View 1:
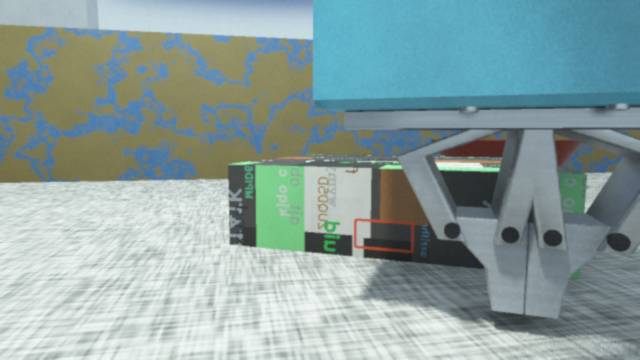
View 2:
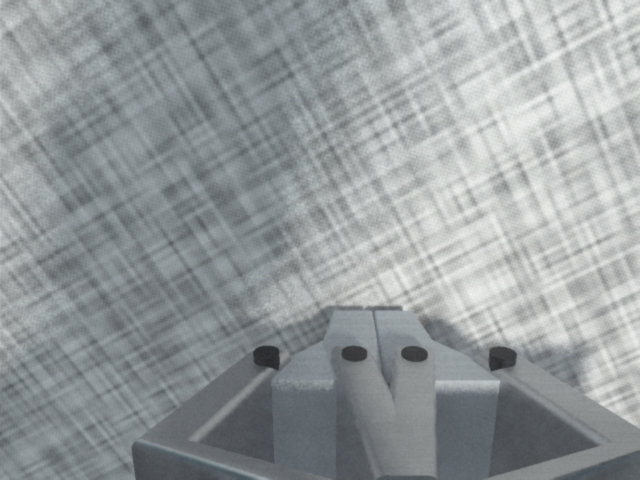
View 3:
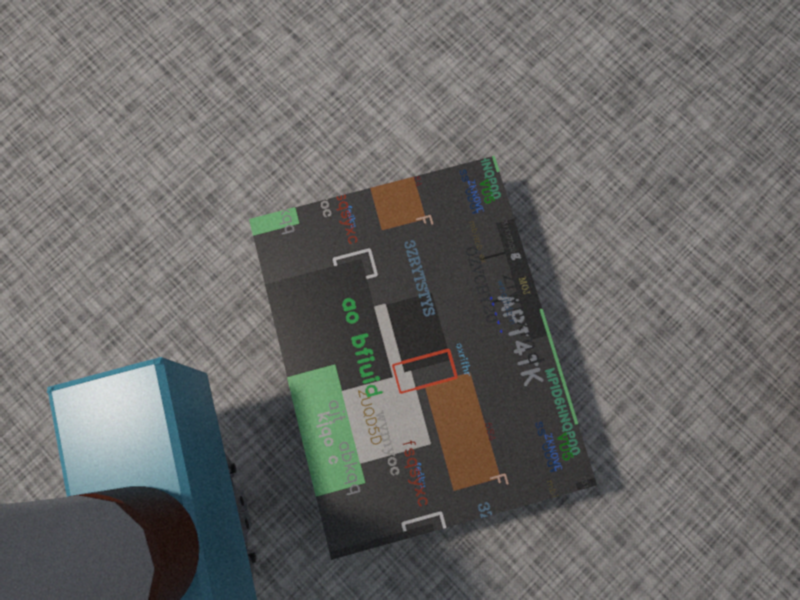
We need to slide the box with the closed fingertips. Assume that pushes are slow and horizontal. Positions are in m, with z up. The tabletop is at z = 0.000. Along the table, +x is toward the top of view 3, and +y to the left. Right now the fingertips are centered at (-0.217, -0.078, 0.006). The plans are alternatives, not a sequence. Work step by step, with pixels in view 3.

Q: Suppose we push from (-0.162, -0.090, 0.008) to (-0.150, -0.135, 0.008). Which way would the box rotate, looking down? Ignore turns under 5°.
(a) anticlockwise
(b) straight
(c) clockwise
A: Center of mass: (416, 353)
Path: (252, 400) to (345, 375)
The line of the push goes through the center of mass.
That leaves almost no lever to turn it.
Answer: b

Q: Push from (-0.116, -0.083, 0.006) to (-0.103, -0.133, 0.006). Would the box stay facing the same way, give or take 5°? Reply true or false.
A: Center of mass: (416, 353)
Path: (245, 307) to (343, 281)
Looking along the push, its line passes 0.046 m left of the center of mass.
Pushing on the left turns it clockwise.
Answer: false

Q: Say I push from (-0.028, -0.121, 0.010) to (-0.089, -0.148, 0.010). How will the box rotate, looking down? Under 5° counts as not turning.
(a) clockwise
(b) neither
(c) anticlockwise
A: Center of mass: (416, 353)
Path: (322, 139) to (372, 253)
Looking along the push, its line passes 0.001 m left of the center of mass.
That leaves almost no lever to turn it.
Answer: b

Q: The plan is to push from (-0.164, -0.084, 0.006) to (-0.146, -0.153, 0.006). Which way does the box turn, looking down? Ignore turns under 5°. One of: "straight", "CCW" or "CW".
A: Center of mass: (416, 353)
Path: (243, 404) to (382, 366)
Looking along the push, its line passes 0.001 m right of the center of mass.
That leaves almost no lever to turn it.
Answer: straight

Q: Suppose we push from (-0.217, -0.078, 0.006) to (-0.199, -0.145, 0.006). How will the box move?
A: Center of mass: (416, 353)
Path: (226, 515) to (365, 477)
Looking along the push, its line passes 0.050 m right of the center of mass.
Pushing on the right turns it counterclockwise.
Answer: It slides, and turns counterclockwise by about 10° (seen from above).

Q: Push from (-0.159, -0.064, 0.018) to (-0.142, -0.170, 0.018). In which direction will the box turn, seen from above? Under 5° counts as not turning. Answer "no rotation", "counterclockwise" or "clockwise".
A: Center of mass: (416, 353)
Path: (196, 390) to (418, 355)
Looking along the push, its line passes 0.001 m right of the center of mass.
That leaves almost no lever to turn it.
Answer: no rotation

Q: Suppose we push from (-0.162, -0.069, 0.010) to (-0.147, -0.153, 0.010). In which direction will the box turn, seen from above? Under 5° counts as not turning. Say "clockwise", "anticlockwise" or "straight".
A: Center of mass: (416, 353)
Path: (210, 399) to (383, 368)
Looking along the push, its line passes 0.003 m right of the center of mass.
That leaves almost no lever to turn it.
Answer: straight

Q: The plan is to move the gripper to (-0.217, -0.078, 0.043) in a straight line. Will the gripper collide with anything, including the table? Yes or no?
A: Path of the gripper's tip: (226, 515) to (205, 523)
Height above the table: 0.006 m to 0.043 m
Nothing is in the way.
Answer: No
